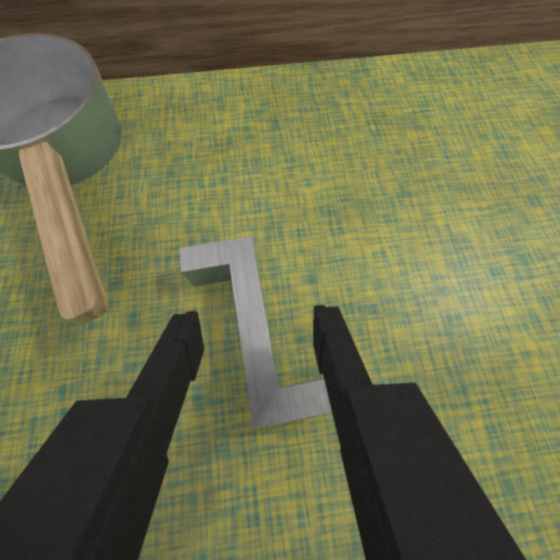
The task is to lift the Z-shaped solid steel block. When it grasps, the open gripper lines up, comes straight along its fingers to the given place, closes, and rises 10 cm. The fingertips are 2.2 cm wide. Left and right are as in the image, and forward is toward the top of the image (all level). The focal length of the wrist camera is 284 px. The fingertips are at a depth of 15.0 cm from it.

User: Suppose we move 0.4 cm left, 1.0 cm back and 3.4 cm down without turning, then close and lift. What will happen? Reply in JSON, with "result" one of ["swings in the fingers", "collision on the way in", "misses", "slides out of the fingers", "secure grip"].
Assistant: {"result": "swings in the fingers"}
